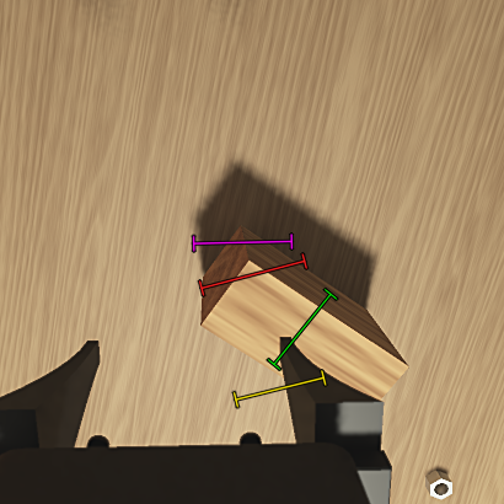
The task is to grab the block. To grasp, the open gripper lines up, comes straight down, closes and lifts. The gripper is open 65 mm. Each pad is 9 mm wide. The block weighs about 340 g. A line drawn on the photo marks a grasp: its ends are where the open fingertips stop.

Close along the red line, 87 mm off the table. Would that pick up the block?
No
